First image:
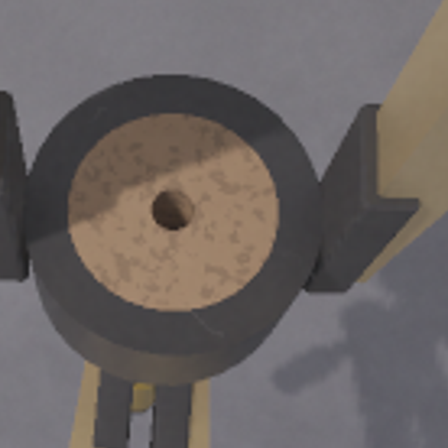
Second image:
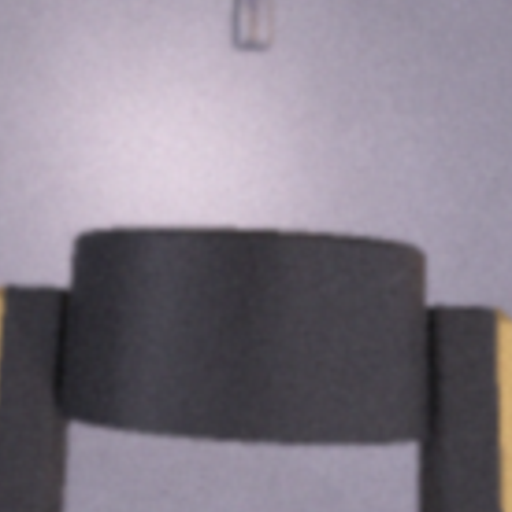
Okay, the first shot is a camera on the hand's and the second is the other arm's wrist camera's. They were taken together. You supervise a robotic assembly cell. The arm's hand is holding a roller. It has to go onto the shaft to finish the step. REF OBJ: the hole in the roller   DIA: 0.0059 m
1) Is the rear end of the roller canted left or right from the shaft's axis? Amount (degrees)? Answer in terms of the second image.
0.0°
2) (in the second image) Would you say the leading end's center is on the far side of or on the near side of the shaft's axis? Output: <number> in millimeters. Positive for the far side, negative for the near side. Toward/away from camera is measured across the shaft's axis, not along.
0
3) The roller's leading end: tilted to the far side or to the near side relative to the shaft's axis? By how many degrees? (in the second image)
0.0°
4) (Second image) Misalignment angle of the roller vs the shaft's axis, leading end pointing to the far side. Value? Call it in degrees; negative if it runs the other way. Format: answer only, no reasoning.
0.0
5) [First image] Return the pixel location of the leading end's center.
(163, 260)
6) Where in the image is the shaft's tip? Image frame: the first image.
(154, 304)
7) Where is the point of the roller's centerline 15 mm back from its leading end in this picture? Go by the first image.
(170, 223)
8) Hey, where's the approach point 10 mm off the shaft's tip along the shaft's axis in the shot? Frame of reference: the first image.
(157, 287)
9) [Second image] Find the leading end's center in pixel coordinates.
(246, 242)
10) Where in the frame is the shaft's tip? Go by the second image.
(251, 46)
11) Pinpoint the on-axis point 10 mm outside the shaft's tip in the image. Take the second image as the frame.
(249, 126)
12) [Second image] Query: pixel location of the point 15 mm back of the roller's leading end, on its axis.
(242, 376)
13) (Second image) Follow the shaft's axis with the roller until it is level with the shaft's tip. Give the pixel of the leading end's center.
(251, 46)
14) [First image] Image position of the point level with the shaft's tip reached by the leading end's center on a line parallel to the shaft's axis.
(154, 304)
